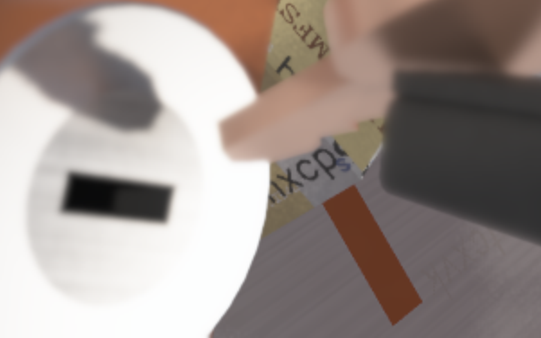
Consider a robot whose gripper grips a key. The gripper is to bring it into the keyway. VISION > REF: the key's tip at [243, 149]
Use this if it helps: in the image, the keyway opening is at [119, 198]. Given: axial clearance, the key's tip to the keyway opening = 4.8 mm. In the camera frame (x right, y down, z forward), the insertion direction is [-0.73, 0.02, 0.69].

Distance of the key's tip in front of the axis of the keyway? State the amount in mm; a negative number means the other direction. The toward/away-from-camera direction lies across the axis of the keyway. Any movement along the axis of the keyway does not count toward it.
-5
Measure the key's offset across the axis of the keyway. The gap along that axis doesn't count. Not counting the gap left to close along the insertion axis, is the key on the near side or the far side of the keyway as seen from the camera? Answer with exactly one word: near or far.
far
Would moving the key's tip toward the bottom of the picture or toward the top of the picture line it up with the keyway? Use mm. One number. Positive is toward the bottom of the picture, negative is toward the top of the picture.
5
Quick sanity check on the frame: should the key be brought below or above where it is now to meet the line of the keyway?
Below
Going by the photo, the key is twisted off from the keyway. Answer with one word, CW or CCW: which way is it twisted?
CCW
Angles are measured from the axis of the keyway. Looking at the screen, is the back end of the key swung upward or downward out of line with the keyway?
upward
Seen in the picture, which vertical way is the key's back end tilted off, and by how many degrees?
Up, 23°
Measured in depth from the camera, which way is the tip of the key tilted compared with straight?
Away from the camera
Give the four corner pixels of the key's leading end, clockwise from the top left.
[225, 134], [255, 133], [261, 164], [230, 165]
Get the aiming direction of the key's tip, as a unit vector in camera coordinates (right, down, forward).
[-0.65, 0.43, 0.62]
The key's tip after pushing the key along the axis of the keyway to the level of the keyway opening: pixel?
[200, 141]
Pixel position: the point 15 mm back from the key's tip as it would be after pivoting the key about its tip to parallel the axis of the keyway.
[395, 179]
